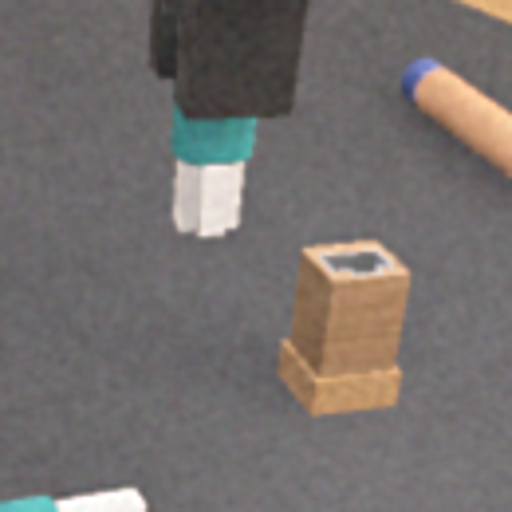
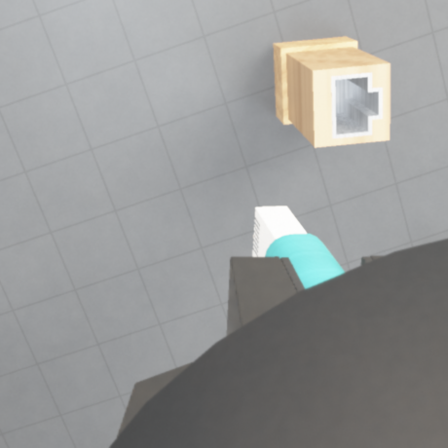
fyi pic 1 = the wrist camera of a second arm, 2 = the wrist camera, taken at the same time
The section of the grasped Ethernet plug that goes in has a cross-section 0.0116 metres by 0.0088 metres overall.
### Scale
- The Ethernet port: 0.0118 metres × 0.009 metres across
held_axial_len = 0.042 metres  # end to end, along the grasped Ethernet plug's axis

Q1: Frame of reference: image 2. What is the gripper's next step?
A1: Tilt the grasped Ethernet plug's rear end 4 degrees left, pivoting on its leading end. Roll it 6 degrees counterclockwise, as seen from its rear end. Shift the grasped Ethernet plug 16.4 mm right and 26.7 mm up in the image. Then slide it straight in.
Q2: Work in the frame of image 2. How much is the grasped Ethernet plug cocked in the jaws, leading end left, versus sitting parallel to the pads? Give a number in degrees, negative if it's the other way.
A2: 4
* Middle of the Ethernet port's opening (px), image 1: (355, 261)
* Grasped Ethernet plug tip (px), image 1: (204, 223)
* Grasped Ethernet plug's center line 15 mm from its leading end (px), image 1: (211, 153)
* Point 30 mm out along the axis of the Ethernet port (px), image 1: (378, 111)
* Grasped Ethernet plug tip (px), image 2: (268, 231)
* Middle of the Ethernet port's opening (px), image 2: (351, 106)
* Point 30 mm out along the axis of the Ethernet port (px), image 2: (420, 154)
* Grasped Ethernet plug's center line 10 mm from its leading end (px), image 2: (284, 255)
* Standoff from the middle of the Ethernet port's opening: 2.3 mm
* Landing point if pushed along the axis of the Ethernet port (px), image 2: (266, 226)
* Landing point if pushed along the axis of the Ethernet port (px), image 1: (203, 233)
